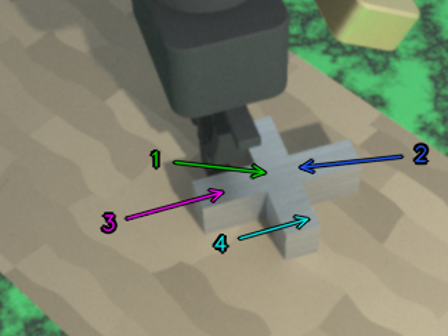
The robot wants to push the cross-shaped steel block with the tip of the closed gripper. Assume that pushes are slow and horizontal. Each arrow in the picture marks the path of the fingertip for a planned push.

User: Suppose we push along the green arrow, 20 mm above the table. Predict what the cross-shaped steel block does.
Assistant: It slides along with almost no turn.
